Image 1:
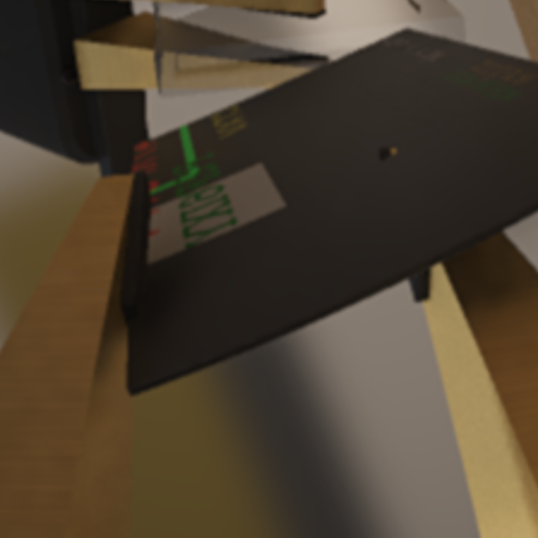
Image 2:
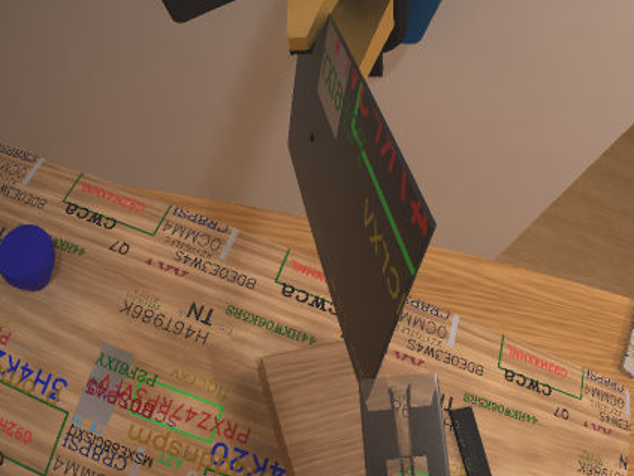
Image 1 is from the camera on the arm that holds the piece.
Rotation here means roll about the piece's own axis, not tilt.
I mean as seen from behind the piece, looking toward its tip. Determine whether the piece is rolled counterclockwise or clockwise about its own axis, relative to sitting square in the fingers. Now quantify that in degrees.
counterclockwise, 17°
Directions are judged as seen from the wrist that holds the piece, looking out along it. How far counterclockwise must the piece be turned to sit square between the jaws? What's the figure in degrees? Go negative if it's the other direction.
-17
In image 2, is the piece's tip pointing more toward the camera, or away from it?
toward
